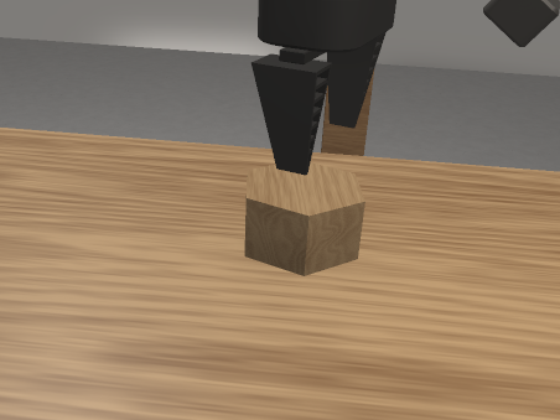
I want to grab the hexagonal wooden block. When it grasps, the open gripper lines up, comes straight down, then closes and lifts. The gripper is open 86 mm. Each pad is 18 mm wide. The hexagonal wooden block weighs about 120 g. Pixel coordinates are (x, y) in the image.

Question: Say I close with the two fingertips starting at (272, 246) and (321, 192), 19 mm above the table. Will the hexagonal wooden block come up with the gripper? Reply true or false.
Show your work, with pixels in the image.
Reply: Way in: clear.
The fingers overlap it by 23 mm from their tips.
Width at the pads: 74 mm
Once gripped, the pads press on it head-on.
Weight: about 120 g
Center of mass: (301, 213), 1 mm horizontally from the middle of where it's gripped
The pads can hold that.
Answer: true
